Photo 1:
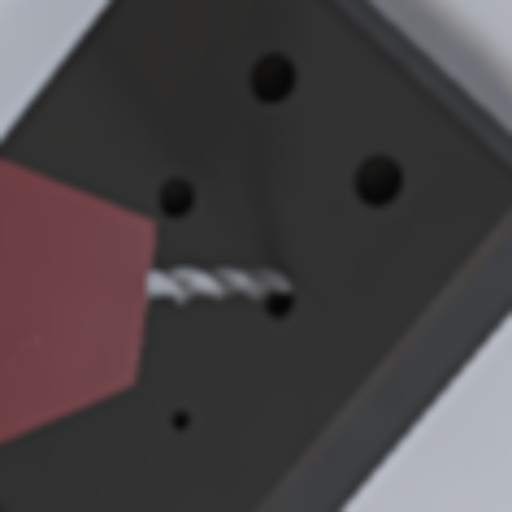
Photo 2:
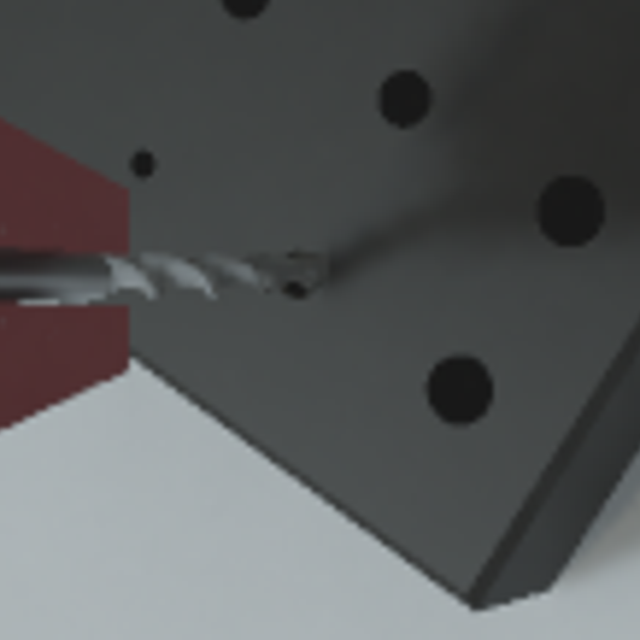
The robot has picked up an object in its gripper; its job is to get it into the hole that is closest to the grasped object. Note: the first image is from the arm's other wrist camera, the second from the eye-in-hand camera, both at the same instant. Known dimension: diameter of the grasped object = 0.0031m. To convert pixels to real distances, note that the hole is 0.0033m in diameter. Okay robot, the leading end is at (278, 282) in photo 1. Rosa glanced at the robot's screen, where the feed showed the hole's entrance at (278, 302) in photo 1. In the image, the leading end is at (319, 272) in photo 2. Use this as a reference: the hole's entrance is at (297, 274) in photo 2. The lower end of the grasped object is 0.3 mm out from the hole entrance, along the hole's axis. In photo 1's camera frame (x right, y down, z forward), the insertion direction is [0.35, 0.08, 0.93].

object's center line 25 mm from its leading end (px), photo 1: (160, 286)
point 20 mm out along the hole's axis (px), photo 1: (181, 289)
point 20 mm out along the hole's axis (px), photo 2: (184, 268)
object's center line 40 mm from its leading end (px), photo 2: (27, 279)
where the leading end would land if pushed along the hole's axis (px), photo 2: (321, 272)
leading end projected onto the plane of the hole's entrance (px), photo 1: (280, 282)
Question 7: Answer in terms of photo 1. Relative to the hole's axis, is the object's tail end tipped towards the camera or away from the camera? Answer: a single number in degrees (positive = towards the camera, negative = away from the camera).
2
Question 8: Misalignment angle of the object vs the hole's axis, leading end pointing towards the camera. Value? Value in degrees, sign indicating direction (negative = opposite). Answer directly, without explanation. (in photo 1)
-2
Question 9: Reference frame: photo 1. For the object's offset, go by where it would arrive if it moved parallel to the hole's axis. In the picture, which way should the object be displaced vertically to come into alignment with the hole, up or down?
Down
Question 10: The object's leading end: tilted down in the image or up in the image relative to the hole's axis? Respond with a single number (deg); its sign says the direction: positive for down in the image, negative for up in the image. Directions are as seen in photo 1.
-5
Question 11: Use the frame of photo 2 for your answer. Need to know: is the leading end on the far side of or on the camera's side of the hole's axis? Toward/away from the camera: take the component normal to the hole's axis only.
camera's side
